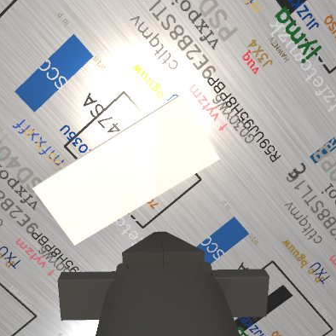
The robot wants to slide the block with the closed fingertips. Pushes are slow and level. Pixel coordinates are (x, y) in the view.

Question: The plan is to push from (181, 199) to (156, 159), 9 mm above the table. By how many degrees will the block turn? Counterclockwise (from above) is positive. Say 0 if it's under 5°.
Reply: 25
